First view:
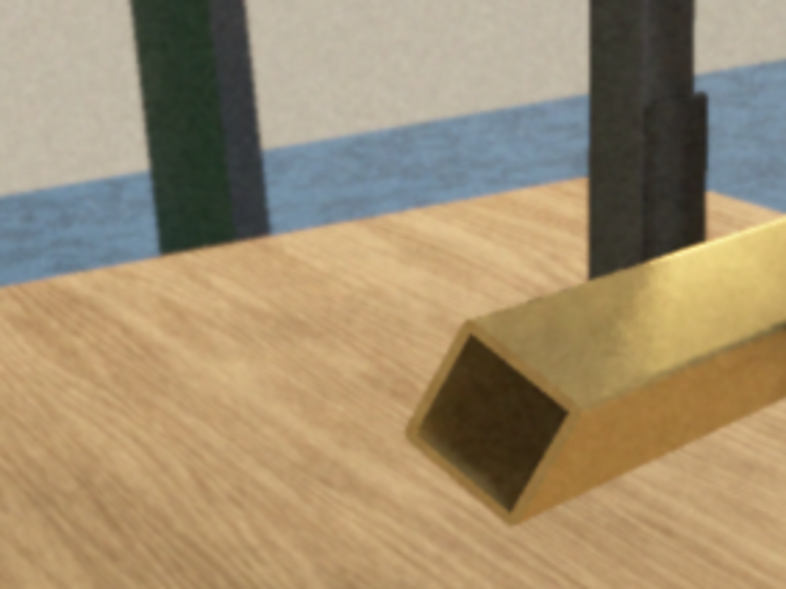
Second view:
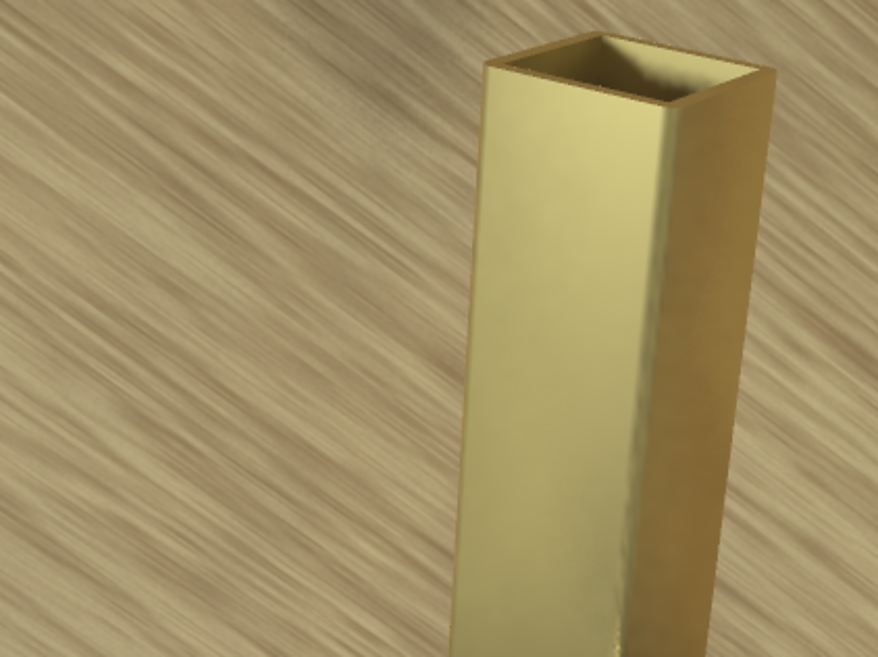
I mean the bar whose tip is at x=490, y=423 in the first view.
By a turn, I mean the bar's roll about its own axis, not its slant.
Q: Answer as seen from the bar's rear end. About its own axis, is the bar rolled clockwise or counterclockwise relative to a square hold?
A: Counterclockwise
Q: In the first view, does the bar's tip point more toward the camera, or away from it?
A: Toward
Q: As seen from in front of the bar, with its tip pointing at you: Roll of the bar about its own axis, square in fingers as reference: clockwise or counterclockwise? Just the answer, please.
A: Clockwise
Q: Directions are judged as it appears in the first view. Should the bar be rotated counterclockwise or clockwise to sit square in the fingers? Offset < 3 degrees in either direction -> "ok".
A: Counterclockwise
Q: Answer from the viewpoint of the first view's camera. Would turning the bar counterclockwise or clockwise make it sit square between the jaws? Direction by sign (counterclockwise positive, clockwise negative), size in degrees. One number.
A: 30
